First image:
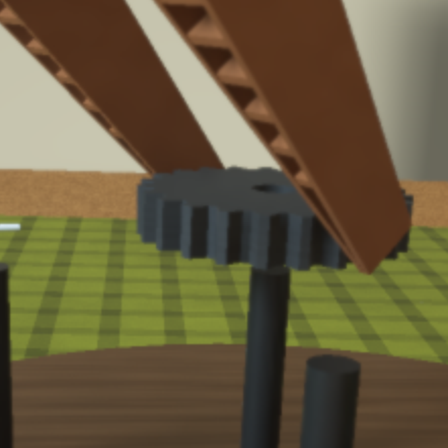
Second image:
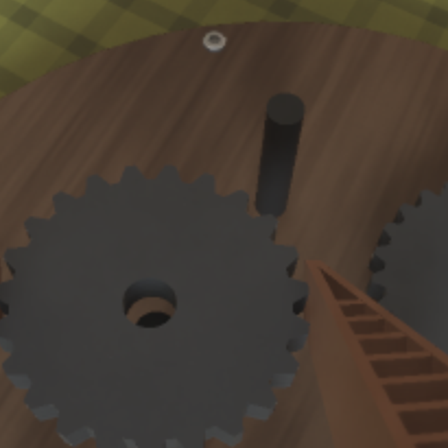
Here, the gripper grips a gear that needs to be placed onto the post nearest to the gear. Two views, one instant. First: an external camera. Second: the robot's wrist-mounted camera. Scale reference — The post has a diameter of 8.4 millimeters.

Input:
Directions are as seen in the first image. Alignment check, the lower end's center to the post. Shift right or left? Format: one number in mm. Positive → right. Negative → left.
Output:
0.2

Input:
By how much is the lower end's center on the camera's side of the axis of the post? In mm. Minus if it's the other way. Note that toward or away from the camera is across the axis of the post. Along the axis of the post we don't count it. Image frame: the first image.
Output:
-0.3

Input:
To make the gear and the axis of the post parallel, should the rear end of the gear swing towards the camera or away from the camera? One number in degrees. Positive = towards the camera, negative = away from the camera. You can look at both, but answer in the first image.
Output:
0
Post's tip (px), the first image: (270, 269)
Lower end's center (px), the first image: (271, 236)
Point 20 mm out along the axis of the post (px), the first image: (276, 170)
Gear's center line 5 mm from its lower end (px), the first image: (273, 211)
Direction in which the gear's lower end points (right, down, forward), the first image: [-0.04, 0.94, 0.35]
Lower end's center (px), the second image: (152, 320)
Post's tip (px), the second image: (156, 331)
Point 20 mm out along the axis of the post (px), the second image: (150, 295)
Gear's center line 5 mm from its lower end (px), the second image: (150, 311)
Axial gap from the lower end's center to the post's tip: 6.7 mm
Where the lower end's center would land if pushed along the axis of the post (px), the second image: (154, 331)
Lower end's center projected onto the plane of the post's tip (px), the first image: (269, 268)
